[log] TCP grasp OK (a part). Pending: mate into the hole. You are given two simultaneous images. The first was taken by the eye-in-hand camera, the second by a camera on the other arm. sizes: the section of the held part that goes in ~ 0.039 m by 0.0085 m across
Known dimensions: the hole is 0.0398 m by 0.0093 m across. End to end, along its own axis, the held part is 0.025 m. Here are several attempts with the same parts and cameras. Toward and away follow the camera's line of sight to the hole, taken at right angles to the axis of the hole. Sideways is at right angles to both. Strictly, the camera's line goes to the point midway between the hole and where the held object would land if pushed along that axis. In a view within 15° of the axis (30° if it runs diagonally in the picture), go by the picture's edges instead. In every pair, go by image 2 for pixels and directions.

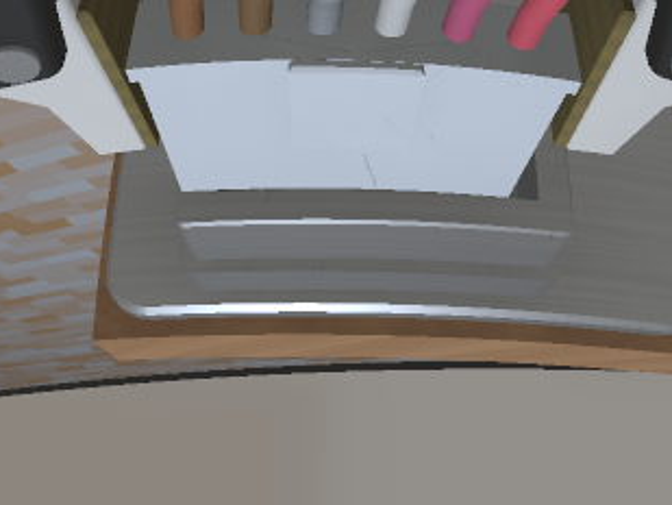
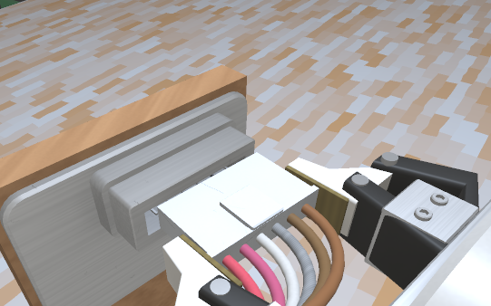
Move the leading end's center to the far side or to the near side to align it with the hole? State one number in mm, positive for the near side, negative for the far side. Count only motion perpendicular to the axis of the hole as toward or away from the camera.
+2

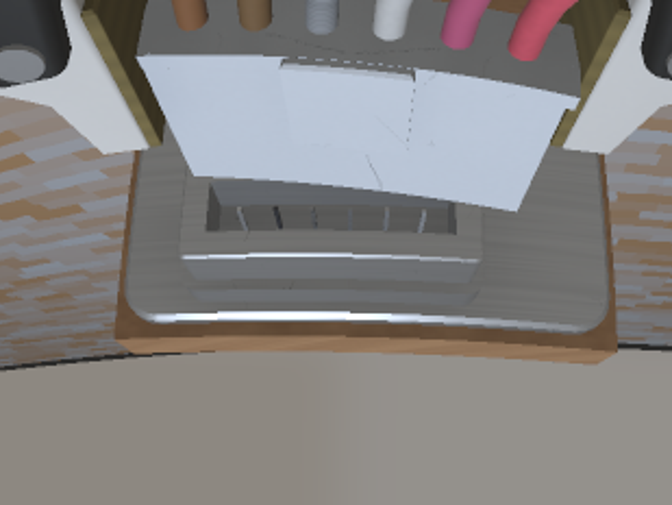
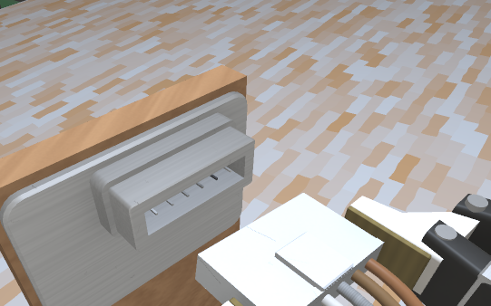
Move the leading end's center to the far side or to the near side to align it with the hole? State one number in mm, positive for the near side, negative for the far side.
-8

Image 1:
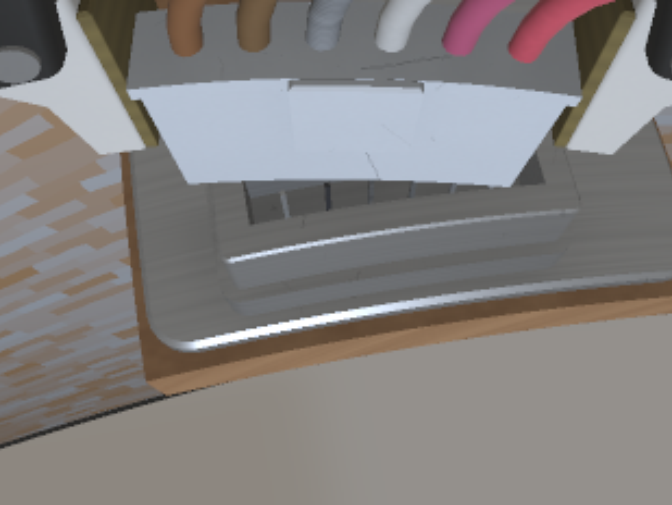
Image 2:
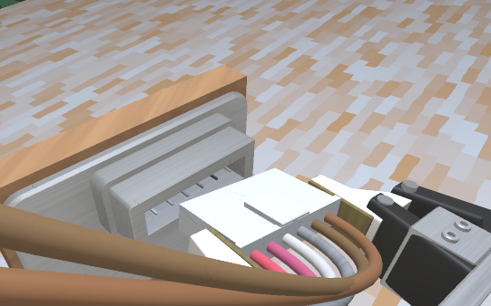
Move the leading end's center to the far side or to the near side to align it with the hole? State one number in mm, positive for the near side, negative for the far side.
+4
